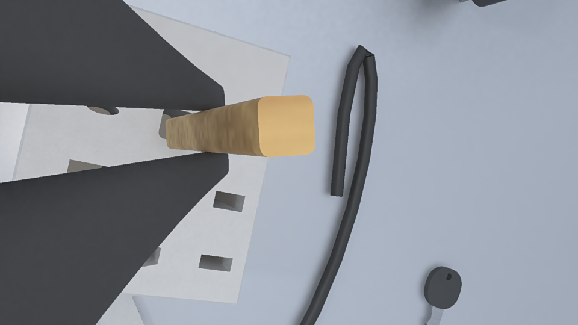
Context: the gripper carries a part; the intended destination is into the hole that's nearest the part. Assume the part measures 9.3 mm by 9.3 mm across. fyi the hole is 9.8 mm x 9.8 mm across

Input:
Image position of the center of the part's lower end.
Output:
(181, 133)
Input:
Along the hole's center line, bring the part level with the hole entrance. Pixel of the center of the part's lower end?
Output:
(180, 133)
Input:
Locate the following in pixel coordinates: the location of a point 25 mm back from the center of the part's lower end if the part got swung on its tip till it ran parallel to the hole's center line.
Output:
(200, 134)
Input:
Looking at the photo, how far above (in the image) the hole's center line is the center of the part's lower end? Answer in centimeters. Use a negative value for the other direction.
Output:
-0.24
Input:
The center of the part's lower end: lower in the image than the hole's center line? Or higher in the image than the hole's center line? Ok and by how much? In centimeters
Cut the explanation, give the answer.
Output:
lower, 0.24 cm
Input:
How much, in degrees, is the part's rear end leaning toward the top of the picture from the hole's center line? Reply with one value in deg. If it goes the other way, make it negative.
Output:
2
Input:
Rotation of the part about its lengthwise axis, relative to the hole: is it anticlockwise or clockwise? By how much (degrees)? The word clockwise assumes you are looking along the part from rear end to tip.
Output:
anticlockwise, 16°
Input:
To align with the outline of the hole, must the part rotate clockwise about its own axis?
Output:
yes
